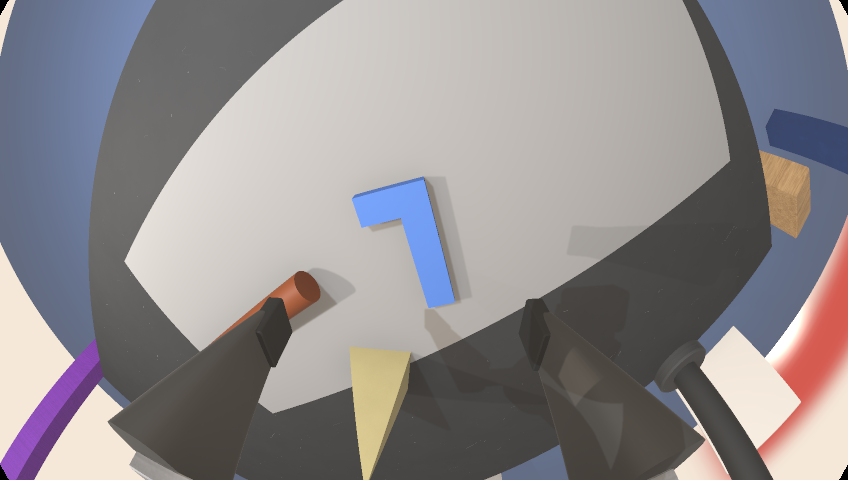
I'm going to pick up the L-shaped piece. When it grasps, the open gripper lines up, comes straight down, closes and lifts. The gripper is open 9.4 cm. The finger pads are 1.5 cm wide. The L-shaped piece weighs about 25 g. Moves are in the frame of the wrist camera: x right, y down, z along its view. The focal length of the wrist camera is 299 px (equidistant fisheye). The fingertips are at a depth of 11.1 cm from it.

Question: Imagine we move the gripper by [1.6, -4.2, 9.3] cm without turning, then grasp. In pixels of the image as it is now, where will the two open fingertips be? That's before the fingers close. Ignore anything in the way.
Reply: [367, 223] and [502, 223]

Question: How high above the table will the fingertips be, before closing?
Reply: 0.5 cm

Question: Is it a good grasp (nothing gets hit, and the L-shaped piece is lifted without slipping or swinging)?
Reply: No

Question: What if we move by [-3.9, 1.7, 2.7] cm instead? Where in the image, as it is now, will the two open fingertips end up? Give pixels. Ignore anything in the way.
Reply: [248, 327] and [422, 338]

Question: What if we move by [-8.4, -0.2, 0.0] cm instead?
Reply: [157, 295] and [310, 311]
